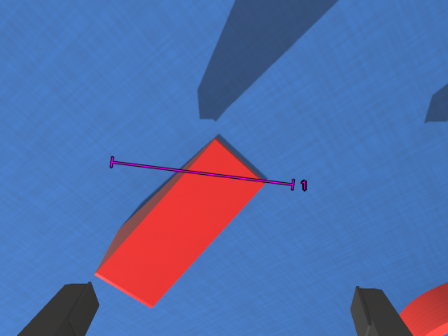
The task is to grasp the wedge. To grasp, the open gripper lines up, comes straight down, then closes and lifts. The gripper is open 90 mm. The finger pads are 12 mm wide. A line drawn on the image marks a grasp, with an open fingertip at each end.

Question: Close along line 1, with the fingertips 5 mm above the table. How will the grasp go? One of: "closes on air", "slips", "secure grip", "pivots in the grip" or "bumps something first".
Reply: slips
